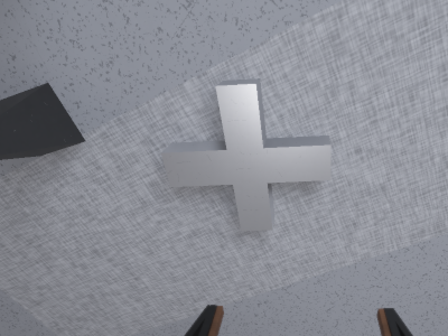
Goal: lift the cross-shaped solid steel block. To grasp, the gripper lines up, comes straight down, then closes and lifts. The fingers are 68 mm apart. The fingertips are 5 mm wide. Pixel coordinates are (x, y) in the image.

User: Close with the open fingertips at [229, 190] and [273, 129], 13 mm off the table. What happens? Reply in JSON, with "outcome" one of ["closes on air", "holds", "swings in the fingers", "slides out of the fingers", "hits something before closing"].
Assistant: {"outcome": "holds"}
